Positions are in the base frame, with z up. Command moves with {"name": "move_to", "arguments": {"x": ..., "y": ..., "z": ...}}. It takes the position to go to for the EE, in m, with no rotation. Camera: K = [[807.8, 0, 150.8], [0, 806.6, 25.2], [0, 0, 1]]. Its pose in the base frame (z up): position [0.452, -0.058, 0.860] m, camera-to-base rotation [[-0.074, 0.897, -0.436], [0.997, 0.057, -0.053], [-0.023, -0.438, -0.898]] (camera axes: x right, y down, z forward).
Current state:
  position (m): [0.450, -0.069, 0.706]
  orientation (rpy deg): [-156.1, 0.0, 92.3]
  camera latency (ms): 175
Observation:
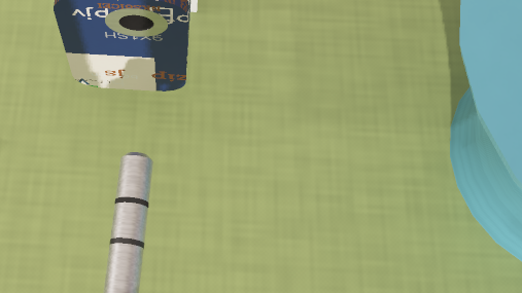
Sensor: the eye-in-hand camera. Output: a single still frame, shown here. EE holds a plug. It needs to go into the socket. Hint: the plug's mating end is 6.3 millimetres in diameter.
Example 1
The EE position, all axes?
[0.450, -0.069, 0.706]
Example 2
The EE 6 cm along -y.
{"name": "move_to", "arguments": {"x": 0.450, "y": -0.129, "z": 0.706}}
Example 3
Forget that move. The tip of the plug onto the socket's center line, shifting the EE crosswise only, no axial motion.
{"name": "move_to", "arguments": {"x": 0.450, "y": -0.071, "z": 0.714}}
